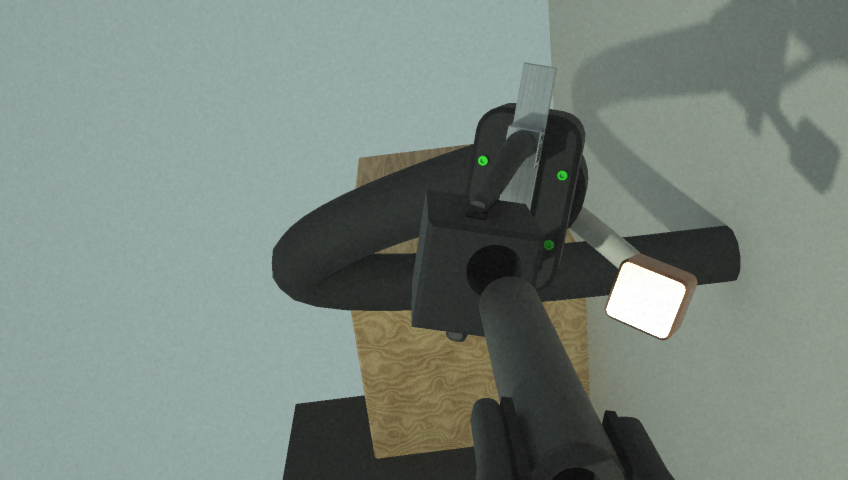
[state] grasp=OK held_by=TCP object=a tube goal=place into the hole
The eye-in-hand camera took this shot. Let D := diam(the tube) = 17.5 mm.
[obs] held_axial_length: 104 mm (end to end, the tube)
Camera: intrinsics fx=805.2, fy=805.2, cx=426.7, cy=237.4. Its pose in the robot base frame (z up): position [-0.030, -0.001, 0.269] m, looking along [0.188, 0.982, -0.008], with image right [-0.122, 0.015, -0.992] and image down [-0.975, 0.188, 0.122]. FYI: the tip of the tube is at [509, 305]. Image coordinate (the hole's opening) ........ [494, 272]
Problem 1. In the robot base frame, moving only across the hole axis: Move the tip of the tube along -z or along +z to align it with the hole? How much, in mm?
+z, 2 mm
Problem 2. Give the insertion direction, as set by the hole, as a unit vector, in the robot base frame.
[0.43, 0.90, -0.02]
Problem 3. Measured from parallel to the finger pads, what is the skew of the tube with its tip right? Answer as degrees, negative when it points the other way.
+1.0
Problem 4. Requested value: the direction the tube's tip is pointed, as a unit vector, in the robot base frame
[0.39, 0.92, -0.03]
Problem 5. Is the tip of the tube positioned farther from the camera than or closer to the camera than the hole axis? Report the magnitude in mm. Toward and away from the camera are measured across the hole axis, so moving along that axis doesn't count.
farther, 4 mm
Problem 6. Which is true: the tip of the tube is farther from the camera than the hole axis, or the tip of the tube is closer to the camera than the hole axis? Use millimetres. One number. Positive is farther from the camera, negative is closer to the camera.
+4
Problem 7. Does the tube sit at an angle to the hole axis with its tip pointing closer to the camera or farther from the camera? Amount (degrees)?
farther, 2.7°
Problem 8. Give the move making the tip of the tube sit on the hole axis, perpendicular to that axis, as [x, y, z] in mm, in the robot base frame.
[3.8, -1.8, 2.0]
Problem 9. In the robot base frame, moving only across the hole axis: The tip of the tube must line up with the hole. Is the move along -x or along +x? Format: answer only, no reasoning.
+x
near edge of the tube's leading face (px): [500, 277]
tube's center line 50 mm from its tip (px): [532, 370]
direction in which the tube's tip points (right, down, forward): [0.00, -0.21, 0.98]
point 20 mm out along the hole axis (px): [501, 293]
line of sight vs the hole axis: 18.2°
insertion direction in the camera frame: [-0.01, -0.26, 0.97]
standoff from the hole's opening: 20 mm
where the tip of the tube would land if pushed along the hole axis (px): [502, 284]
